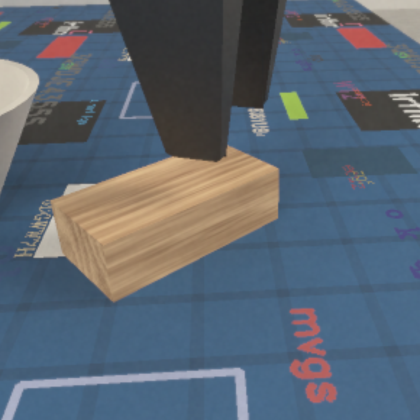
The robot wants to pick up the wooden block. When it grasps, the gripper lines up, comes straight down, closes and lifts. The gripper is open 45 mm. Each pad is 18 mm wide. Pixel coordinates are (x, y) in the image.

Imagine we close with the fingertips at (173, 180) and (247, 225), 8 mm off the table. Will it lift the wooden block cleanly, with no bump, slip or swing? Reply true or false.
true
